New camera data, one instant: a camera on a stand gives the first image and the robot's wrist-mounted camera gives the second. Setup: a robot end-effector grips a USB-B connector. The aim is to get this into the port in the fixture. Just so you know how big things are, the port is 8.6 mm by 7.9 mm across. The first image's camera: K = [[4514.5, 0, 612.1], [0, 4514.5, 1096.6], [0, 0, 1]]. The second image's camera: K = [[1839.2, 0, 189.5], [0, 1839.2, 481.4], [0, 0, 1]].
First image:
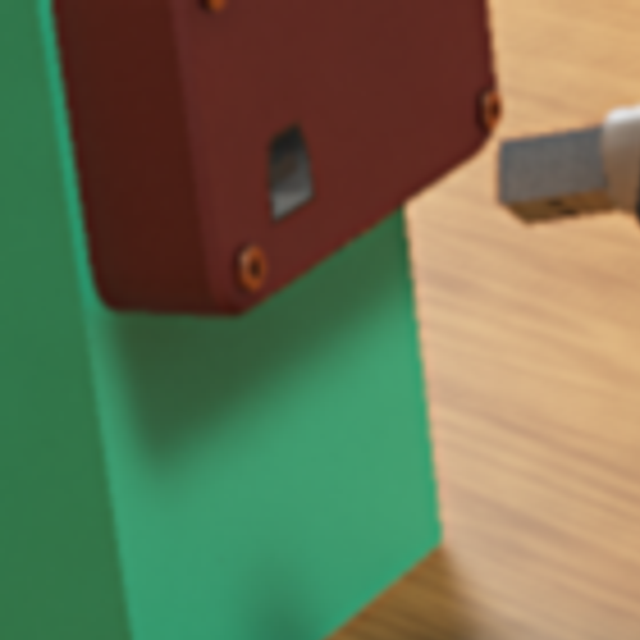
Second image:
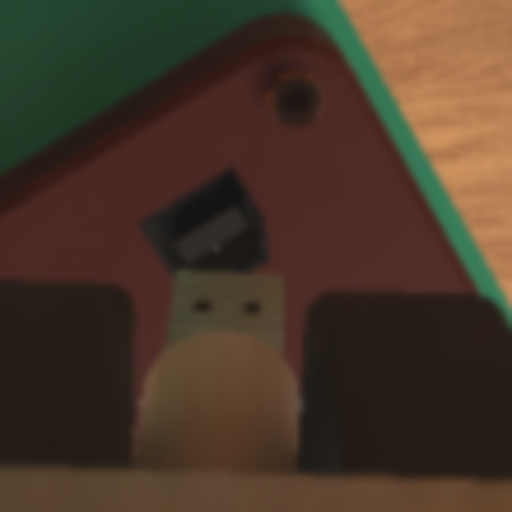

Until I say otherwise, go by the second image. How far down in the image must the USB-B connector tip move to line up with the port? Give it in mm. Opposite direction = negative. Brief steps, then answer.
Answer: Tip at [228, 315], port at [211, 237]
Gap along the axis ≈ 26.1 mm
Pushed straight in, it lands at [217, 231]
Its miss has a component of 6.1 px up in the image
Scale that way ≈ 11.13 px/mm
Offset = 6.1 / 11.13 = 0.5 mm
Answer: 0.5
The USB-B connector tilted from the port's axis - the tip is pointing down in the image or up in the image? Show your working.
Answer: Tip at [228, 315]
20 mm back along its center line: [217, 457]
If it were straight, that would be at [239, 403]
The difference has a component of 55.7 px down in the image
At about 14.44 px/mm, that's 55.7 / 14.44 = 3.9 mm
Its tail end leans asin(3.9 / 20) = 11° that way, so its tip points up in the image
Answer: Up
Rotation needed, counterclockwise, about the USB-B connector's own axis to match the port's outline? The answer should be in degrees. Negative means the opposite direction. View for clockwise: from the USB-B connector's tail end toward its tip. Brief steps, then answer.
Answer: Across its tip, its midline runs from [175, 312] to [282, 318]
Matched to the port, that would run from [183, 339] to [275, 291]
So it's rolled about 33° clockwise
Answer: 33
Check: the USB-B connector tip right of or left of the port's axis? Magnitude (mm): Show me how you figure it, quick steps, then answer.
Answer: Tip at [228, 315], port at [211, 237]
Gap along the axis ≈ 26.1 mm
Pushed straight in, it lands at [217, 231]
Its miss has a component of 6.3 px right
Scale that way ≈ 11.36 px/mm
Offset = 6.3 / 11.36 = 0.6 mm
Answer: Right, 0.6 mm
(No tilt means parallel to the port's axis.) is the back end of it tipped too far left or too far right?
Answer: left
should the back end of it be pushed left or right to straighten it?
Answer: right
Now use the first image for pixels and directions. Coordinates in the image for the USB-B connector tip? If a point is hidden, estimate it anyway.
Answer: [508, 181]
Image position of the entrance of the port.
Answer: [288, 170]
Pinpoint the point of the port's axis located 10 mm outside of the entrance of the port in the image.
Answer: [372, 173]
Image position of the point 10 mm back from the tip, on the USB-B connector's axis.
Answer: [599, 168]
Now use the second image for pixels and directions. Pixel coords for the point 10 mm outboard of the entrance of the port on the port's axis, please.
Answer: [214, 266]
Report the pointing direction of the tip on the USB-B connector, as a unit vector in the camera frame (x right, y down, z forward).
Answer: [0.06, -0.54, 0.84]
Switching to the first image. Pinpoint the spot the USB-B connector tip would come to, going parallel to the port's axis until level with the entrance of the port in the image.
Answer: [285, 174]
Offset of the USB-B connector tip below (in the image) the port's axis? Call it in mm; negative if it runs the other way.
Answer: 0.4
